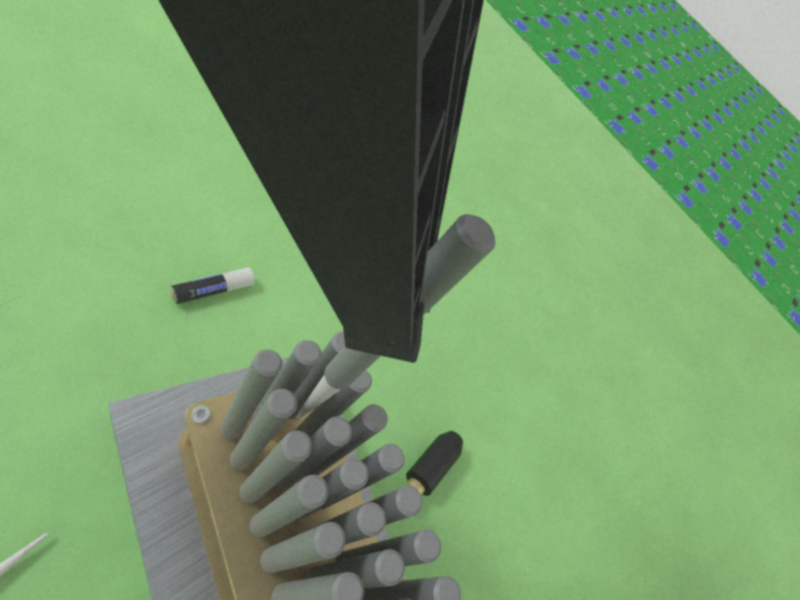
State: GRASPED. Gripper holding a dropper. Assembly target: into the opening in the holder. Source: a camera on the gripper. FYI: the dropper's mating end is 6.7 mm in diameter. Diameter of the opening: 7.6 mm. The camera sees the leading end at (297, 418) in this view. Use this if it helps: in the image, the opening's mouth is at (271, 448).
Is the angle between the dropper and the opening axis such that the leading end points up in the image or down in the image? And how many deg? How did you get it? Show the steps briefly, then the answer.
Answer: Leading end at (297, 418)
50 mm back along its center line: (356, 357)
If it were straight, that would be at (349, 359)
The difference has a component of 3.2 px up in the image
At about 3.6 px/mm, that's 3.2 / 3.6 = 0.9 mm
Its rear end leans asin(0.9 / 50) = 1° that way, so its leading end points down in the image
Final answer: down, 1 degree
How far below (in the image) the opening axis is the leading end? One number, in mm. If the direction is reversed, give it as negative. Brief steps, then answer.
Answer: Leading end at (297, 418), opening at (271, 448)
Gap along the axis ≈ 40.1 mm
Pushed straight in, it lands at (271, 448)
Its miss has a component of 0.2 px up in the image
Scale that way ≈ 2.59 px/mm
Offset = 0.2 / 2.59 = 0.1 mm
Final answer: -0.1
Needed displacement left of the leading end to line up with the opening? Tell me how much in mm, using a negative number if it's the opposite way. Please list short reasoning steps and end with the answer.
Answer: Leading end at (297, 418), opening at (271, 448)
Gap along the axis ≈ 40.1 mm
Pushed straight in, it lands at (271, 448)
Its miss has a component of 0.6 px left
Scale that way ≈ 2.56 px/mm
Offset = 0.6 / 2.56 = 0.2 mm
Final answer: -0.2
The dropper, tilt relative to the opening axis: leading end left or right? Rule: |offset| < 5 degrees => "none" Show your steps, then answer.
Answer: Leading end at (297, 418)
50 mm back along its center line: (356, 357)
If it were straight, that would be at (349, 359)
The difference has a component of 7.2 px right
At about 3.79 px/mm, that's 7.2 / 3.79 = 1.9 mm
Its rear end leans asin(1.9 / 50) = 2° that way, so its leading end points left
Final answer: none
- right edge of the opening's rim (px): (281, 449)
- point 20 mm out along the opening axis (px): (283, 434)
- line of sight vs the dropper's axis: 24 degrees
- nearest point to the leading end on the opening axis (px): (298, 418)
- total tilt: 2 degrees
